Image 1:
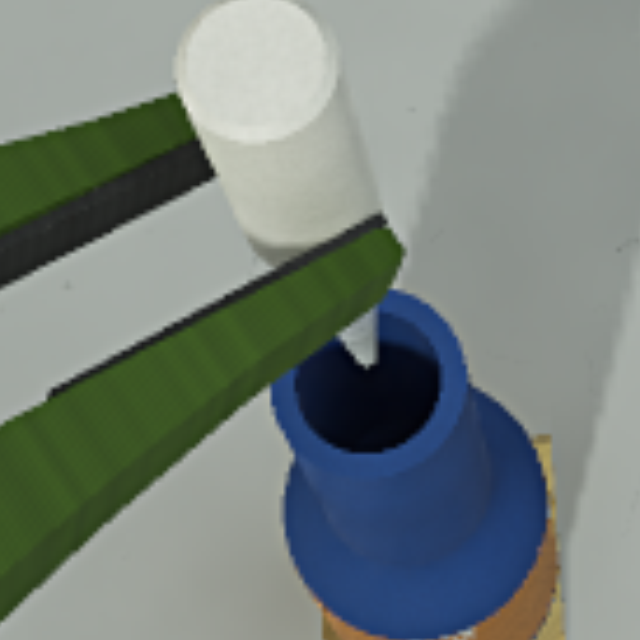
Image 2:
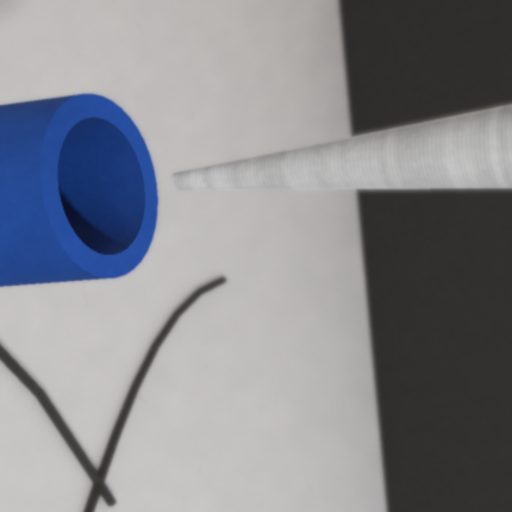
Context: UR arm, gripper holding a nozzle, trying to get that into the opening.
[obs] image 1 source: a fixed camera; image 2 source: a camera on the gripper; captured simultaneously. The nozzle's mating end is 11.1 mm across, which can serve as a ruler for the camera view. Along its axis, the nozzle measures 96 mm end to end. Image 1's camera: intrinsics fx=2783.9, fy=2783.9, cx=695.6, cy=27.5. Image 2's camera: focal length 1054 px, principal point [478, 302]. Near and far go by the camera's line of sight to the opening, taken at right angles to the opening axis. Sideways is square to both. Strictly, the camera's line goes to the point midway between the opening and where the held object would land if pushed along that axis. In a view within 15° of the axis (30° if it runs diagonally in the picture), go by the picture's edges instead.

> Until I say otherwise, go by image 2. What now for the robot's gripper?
It's lined up and straight, so slide it straight in.
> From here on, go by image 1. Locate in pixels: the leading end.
[366, 356]
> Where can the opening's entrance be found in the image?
[368, 381]
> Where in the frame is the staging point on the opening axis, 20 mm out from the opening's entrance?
[351, 337]
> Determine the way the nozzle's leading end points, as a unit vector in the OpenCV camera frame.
[-0.02, 0.36, 0.93]
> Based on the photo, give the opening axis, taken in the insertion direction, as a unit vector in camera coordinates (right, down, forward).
[-0.02, 0.36, 0.93]
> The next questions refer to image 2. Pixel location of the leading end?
[176, 181]
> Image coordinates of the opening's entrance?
[104, 186]
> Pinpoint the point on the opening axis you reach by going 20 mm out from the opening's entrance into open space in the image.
[248, 171]
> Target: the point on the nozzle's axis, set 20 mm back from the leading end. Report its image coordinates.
[326, 165]
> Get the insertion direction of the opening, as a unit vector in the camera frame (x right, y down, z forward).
[-0.95, 0.06, 0.29]
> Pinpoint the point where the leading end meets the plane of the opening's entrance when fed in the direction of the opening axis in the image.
[108, 188]
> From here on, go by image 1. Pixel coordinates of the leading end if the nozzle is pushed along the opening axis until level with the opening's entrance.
[374, 377]
